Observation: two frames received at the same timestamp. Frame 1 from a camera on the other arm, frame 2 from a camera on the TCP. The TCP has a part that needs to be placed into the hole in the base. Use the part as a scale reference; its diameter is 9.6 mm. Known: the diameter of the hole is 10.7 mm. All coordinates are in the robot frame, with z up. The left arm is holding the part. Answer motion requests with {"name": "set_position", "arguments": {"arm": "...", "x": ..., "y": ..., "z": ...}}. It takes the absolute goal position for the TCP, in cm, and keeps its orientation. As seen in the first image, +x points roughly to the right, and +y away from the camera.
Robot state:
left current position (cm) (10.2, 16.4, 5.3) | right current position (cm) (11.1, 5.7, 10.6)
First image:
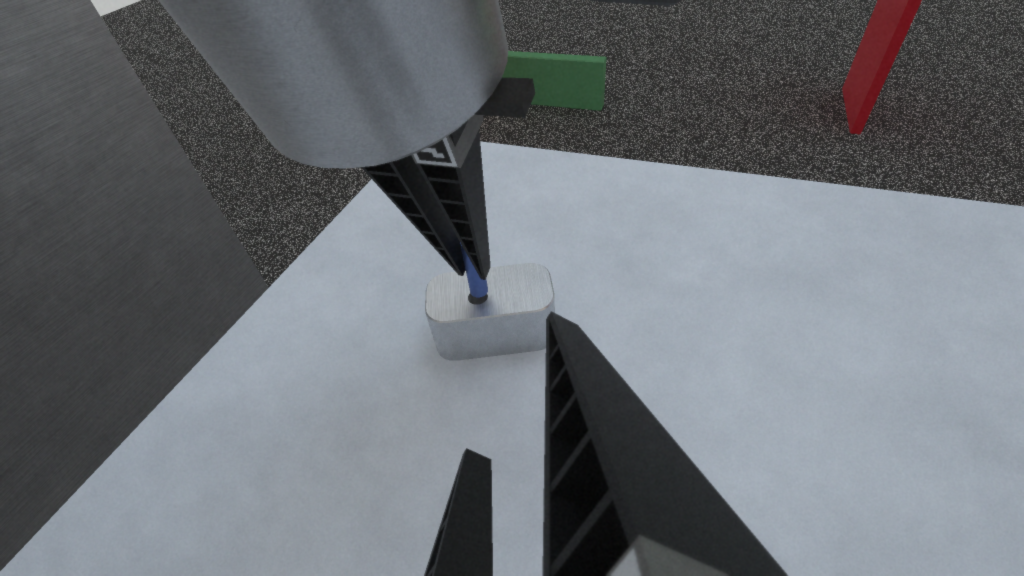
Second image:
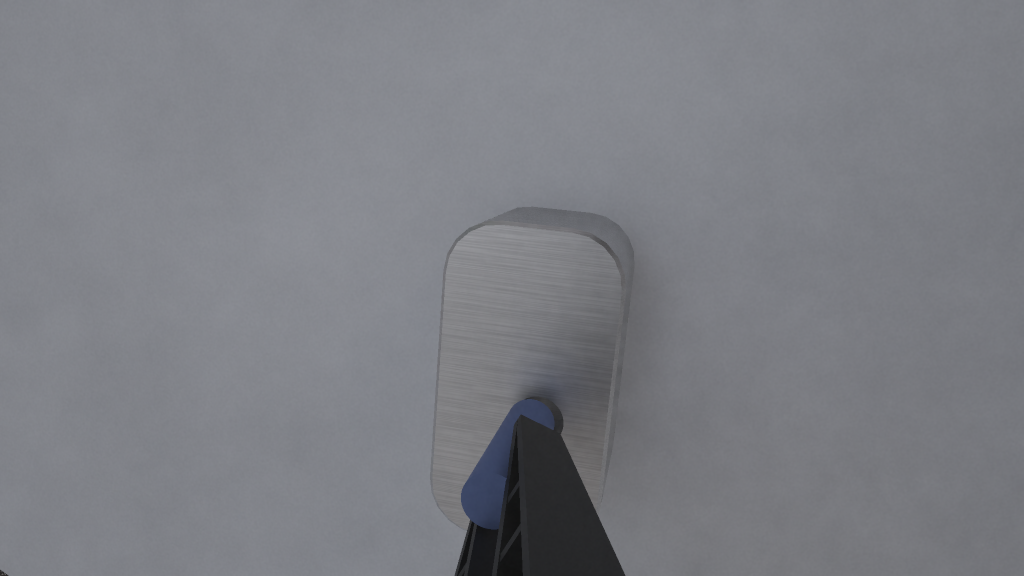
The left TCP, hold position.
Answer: {"name": "set_position", "arguments": {"arm": "left", "x": 10.2, "y": 16.4, "z": 5.3}}

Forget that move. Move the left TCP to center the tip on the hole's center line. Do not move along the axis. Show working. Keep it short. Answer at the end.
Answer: Now at (10.2, 16.4, 5.3)
Move by (-0.1, -0.1, 0.0)
x: 10.2 - 0.1 = 10.1
y: 16.4 - 0.1 = 16.3
z: 5.3 + 0.0 = 5.3
So: {"name": "set_position", "arguments": {"arm": "left", "x": 10.1, "y": 16.3, "z": 5.3}}
